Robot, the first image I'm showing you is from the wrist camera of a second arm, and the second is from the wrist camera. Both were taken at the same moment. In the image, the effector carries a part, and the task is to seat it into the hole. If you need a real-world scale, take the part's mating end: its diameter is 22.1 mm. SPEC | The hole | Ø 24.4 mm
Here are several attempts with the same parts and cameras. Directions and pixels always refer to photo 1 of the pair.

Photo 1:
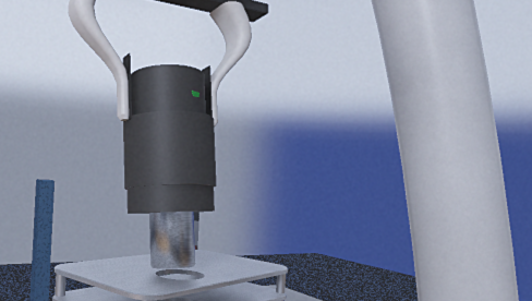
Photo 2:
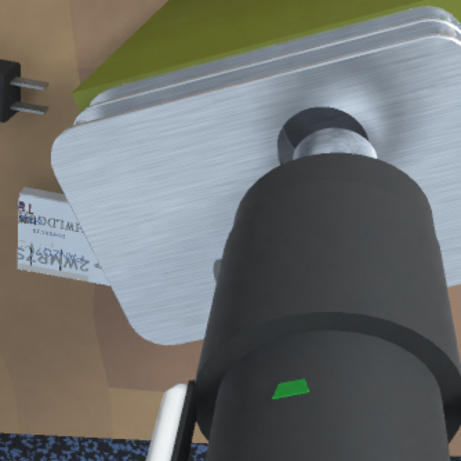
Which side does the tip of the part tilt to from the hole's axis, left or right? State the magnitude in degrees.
Right, 5.1°

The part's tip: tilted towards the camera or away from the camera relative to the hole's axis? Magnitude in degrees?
Towards, 5.4°

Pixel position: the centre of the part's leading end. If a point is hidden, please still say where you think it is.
(173, 266)

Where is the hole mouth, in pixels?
(180, 274)

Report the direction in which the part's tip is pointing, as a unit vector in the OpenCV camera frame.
[0.03, 1.00, -0.08]

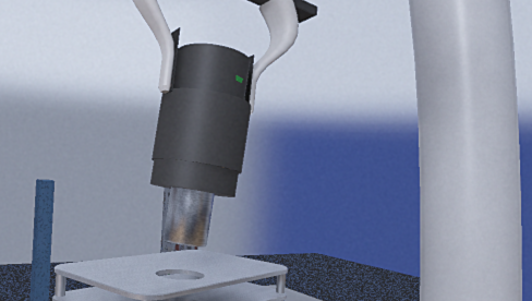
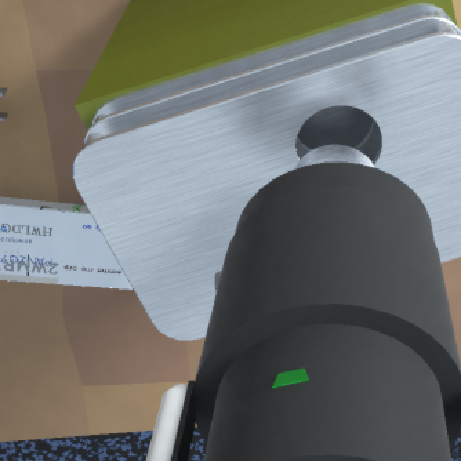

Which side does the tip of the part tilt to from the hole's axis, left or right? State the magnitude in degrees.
Left, 5.6°

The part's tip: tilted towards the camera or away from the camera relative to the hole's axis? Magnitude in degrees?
Towards, 4.1°

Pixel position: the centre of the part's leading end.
(184, 243)

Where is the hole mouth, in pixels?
(180, 274)

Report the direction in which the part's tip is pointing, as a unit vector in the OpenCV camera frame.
[-0.15, 0.99, -0.05]
